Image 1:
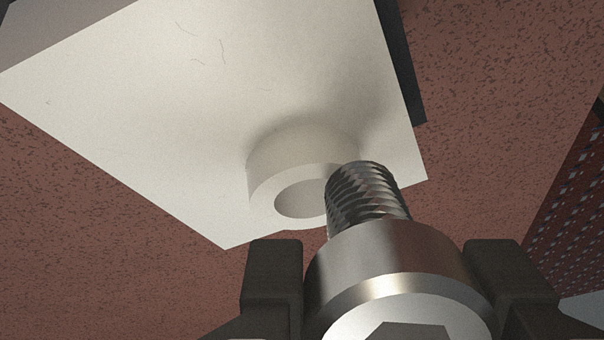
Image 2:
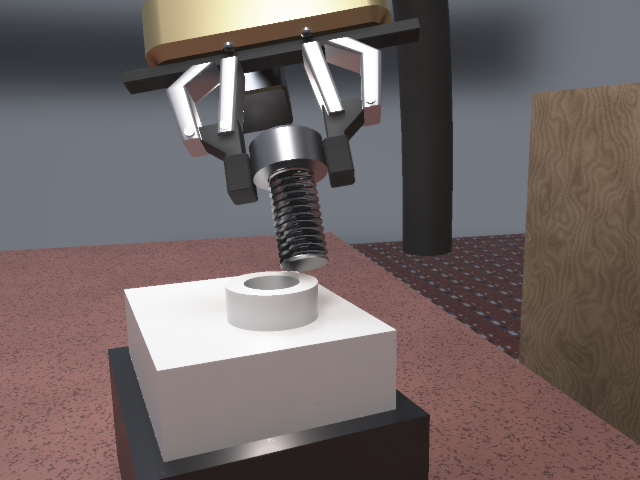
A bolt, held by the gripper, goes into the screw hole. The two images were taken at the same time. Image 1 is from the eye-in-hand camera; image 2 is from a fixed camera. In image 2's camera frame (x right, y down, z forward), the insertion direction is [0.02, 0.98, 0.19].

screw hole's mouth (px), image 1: (310, 199)
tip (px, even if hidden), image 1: (359, 191)
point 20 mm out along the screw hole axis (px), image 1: (323, 264)
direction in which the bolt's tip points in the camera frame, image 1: [0.00, -0.43, 0.90]
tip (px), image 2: (305, 264)
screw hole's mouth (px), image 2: (271, 282)
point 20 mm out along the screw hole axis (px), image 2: (269, 230)
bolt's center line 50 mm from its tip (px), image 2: (286, 150)
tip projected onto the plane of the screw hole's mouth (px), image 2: (305, 276)
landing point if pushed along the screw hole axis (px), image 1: (355, 177)
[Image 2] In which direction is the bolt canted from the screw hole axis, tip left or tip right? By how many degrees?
right, 7°
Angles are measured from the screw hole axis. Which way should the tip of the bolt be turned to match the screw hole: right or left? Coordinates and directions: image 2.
Left
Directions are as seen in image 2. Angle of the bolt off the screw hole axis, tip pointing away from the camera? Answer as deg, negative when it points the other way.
-29
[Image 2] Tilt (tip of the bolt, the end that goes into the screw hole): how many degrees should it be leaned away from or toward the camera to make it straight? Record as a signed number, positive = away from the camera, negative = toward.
29°
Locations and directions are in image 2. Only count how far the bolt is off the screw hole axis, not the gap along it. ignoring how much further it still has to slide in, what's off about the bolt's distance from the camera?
it's too far
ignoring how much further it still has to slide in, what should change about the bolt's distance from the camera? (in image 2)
make it closer
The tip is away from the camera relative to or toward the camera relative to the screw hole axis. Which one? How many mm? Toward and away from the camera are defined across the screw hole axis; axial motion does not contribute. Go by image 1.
toward, 5.8 mm
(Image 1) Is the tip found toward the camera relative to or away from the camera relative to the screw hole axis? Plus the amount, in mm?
toward, 5.8 mm
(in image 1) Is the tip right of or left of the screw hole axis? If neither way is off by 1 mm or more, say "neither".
right
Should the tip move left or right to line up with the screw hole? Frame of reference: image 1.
left
